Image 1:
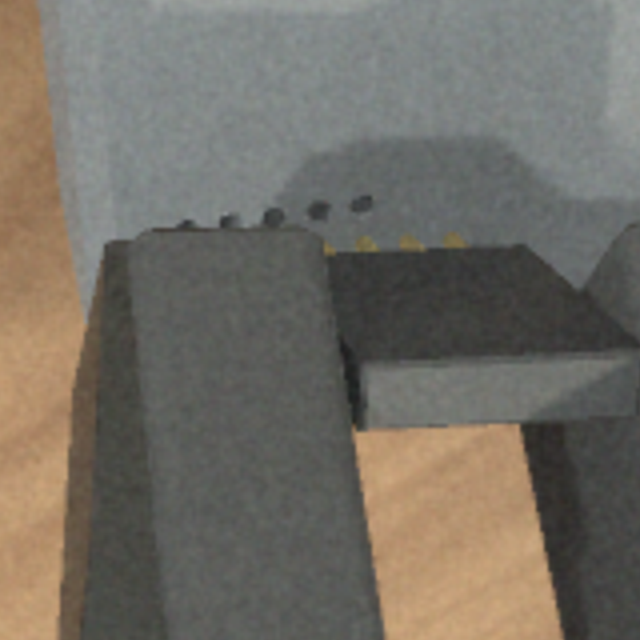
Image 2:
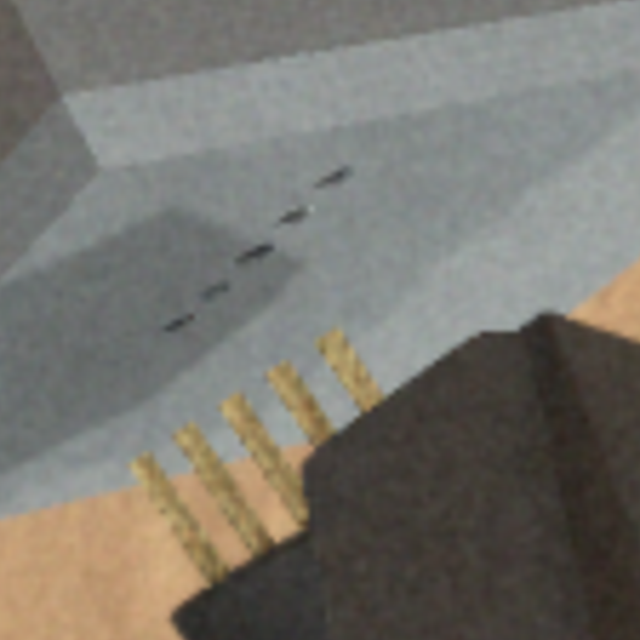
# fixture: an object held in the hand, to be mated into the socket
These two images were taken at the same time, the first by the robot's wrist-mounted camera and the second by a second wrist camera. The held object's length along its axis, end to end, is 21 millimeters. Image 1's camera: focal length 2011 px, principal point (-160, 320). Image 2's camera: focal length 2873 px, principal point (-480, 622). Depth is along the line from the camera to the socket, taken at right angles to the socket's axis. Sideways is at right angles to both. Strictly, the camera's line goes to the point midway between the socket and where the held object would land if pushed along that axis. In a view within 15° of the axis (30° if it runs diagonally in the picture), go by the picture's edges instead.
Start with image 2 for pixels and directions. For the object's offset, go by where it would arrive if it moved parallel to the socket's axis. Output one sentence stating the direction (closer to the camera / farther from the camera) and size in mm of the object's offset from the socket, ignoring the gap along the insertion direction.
The object is 3 mm farther from the camera.

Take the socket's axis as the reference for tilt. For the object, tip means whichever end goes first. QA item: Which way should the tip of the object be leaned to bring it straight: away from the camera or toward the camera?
The tip should be leaned 15° away from the camera.

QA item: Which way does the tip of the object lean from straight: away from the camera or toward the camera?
The tip leans 15° toward the camera.

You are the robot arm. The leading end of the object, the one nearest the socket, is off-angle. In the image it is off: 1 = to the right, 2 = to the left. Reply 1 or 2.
2

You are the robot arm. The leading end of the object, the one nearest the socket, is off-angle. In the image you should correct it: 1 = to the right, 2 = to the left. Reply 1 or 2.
1

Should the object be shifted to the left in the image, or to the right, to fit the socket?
It should be shifted to the right.

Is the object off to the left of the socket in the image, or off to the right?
It's off to the left.
